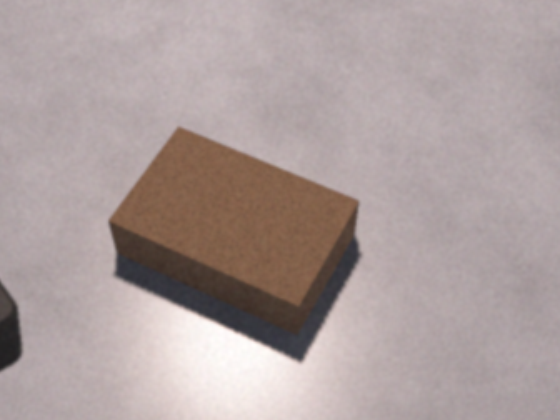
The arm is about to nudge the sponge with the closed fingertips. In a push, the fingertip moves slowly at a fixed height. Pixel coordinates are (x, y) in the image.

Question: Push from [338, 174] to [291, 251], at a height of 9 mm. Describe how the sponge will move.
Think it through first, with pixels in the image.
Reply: In the image, it goes mostly down.
The center of mass is at [235, 227]. Projected to the push's height, it's at [236, 232].
The push's line passes right of the center of mass.
Pushing down, right of the center of mass, turns it clockwise.
Answer: It slides, and turns clockwise by about 30° (seen from above).
